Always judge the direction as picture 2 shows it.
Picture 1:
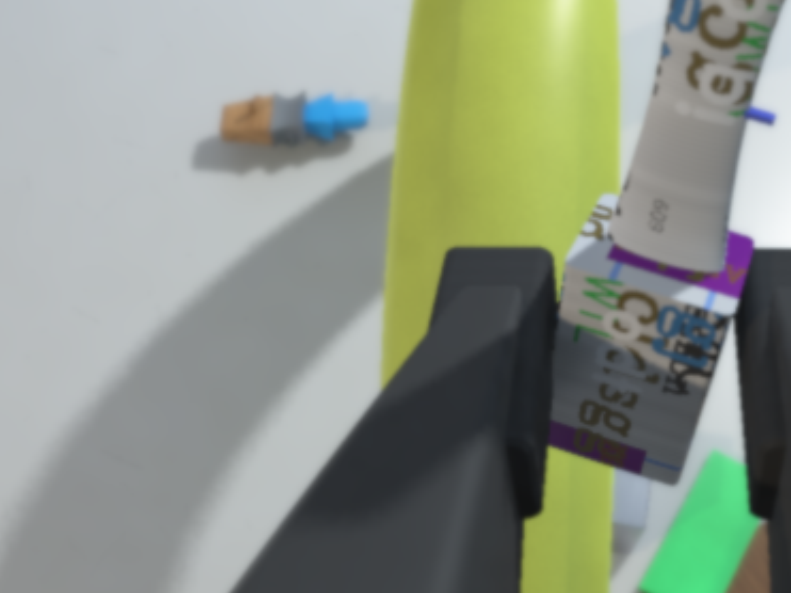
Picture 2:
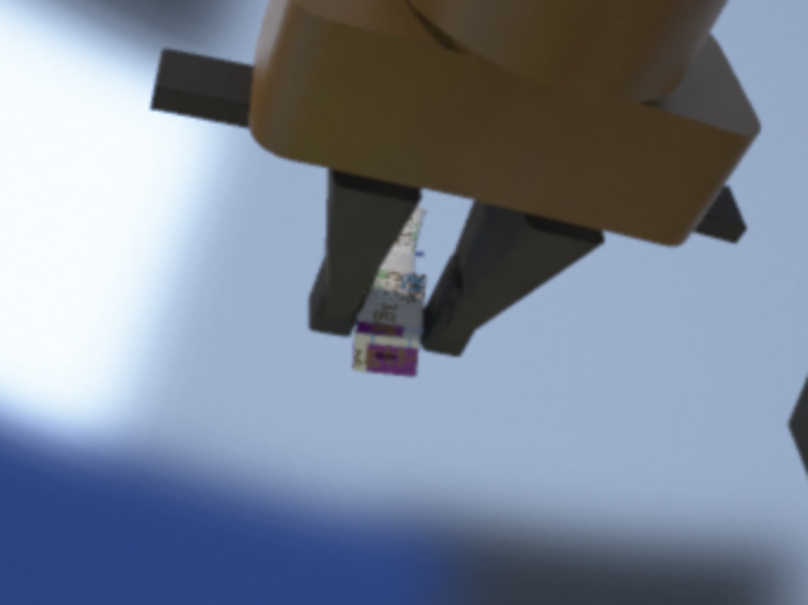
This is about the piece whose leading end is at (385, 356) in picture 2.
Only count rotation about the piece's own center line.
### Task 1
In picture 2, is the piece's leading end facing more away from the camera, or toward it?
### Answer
Toward
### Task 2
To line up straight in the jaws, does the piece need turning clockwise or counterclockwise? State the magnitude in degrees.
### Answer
14.9° clockwise
